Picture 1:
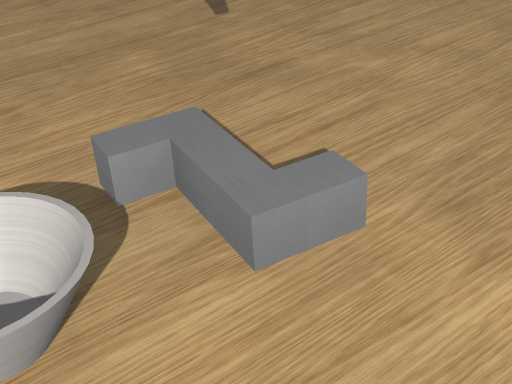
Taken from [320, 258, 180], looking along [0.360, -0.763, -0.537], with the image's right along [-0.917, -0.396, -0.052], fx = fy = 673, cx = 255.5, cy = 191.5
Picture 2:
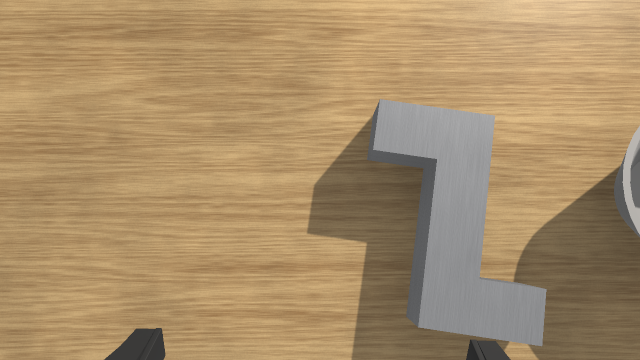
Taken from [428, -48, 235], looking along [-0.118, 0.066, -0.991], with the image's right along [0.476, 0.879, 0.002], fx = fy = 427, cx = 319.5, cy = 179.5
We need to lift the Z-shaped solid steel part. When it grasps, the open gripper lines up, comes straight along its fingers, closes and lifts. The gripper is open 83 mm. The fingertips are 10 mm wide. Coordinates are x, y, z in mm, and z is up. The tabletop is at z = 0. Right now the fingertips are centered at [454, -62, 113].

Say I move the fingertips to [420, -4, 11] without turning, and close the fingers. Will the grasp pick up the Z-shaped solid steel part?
No.

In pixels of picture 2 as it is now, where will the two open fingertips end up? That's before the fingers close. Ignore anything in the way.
[304, 182] and [461, 187]

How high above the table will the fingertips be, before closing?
11 mm

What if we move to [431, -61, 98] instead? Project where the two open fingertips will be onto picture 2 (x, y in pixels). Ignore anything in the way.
[153, 263] and [416, 272]

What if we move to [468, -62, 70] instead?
[223, 349] and [447, 357]
